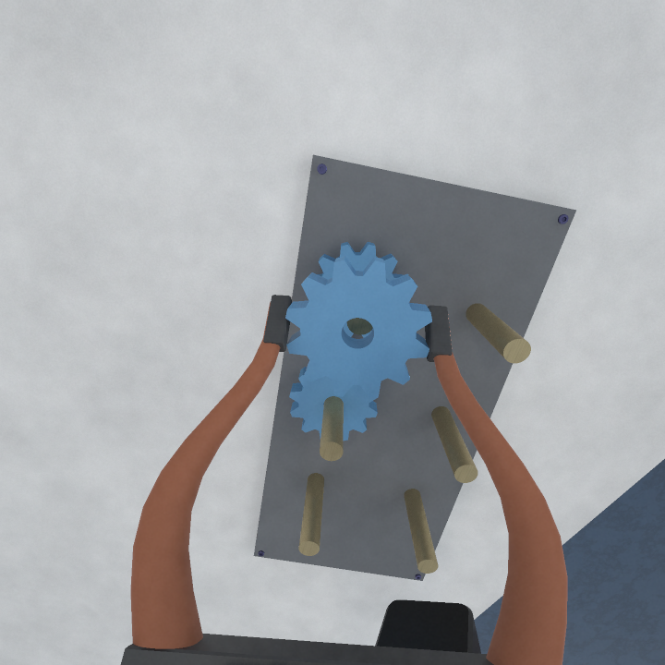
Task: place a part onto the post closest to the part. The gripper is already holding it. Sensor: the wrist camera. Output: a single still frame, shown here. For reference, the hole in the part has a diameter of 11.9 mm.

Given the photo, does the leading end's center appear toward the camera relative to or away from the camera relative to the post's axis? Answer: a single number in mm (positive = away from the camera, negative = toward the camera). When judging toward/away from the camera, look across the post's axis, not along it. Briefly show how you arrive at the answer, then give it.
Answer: Leading end at (358, 324), post at (360, 322)
Gap along the axis ≈ 10.2 mm
Pushed straight on, it lands at (357, 316)
Its miss has a component of 6.4 px toward the camera
Scale that way ≈ 2.26 px/mm
Offset = 6.4 / 2.26 = 2.8 mm
So: -2.8
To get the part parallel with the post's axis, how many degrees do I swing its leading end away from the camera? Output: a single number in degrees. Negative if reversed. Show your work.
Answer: If it were straight, the part would be seen about 20° from end-on
It's seen about 18° from end-on
Its rear end leans 20 - 18 = 2° toward the camera, so its leading end points away from the camera
So: -2
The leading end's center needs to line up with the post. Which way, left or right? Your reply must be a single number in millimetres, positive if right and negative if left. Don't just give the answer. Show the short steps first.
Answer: Leading end at (358, 324), post at (360, 322)
Gap along the axis ≈ 10.2 mm
Pushed straight on, it lands at (357, 316)
Its miss has a component of 2.9 px left
Scale that way ≈ 2.4 px/mm
Offset = 2.9 / 2.4 = 1.2 mm
So: 1.2
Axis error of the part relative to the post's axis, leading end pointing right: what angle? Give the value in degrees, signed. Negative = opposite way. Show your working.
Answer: Leading end at (358, 324)
10 mm back along its center line: (357, 333)
If it were straight, that would be at (358, 334)
The difference has a component of 1.1 px left
At about 2.75 px/mm, that's 1.1 / 2.75 = 0.4 mm
Its rear end leans asin(0.4 / 10) = 2° that way, so its leading end points right
So: 2
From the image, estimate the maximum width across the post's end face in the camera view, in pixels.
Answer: 28 px
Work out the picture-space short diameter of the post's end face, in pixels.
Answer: 26 px
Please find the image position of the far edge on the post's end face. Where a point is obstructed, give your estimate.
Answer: (362, 334)
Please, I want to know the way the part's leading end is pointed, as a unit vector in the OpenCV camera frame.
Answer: [0.06, -0.33, 0.94]
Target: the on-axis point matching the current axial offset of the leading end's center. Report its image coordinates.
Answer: (361, 331)
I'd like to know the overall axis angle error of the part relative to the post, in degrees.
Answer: 4°
